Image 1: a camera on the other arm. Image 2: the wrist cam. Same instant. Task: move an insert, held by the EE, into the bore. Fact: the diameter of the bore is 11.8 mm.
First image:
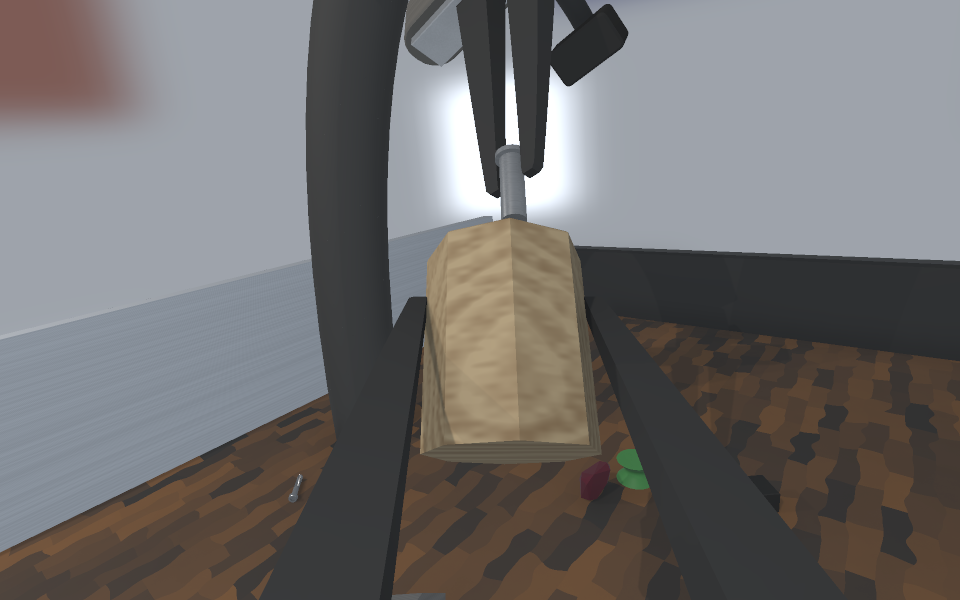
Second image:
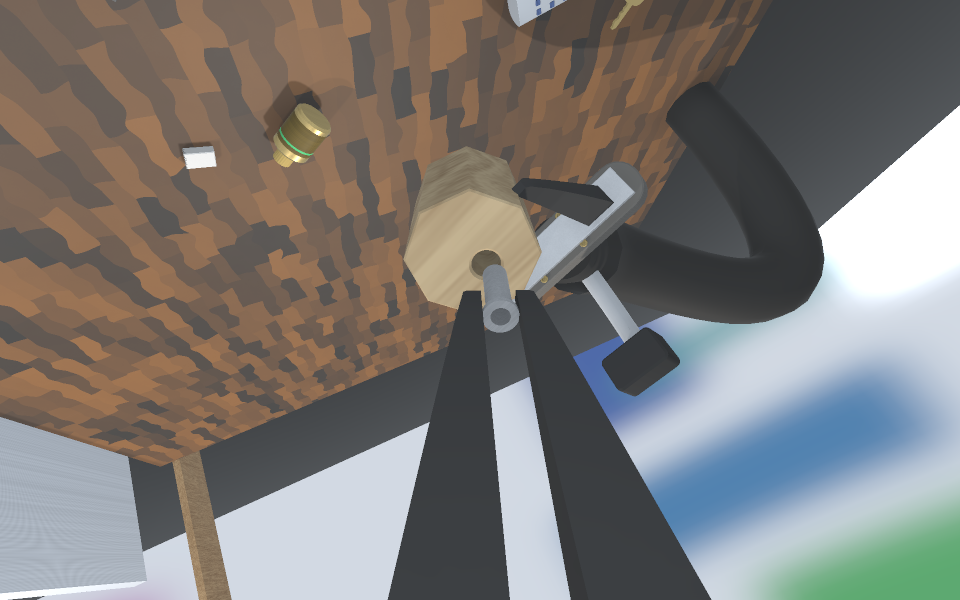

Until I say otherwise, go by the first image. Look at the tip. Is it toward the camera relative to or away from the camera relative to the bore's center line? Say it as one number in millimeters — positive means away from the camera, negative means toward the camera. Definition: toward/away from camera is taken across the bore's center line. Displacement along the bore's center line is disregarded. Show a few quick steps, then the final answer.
The first image: tip at [514, 221], bore at [507, 250]
The second image: tip at [494, 275], bore at [486, 264]
Let g be the gap along the axis, d the offset away from the first image's camera, and s the offset to the right in the first image
s ≈ 2.6 mm
In the first image it looks 10.0 mm out along the axis: 0.87 g - 0.5 d = 10.0
In the second image it looks 2.6 mm across the axis (right is positive): -0.57 d + 0.82 s = 2.6
Solving: g = 11.0 mm, d = -0.8 mm
Answer: -0.8
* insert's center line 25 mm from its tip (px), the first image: [511, 164]
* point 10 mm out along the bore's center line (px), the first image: [506, 225]
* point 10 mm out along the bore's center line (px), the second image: [487, 276]
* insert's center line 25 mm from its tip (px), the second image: [499, 310]
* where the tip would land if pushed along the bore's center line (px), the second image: [492, 262]
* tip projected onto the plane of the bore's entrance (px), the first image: [515, 248]
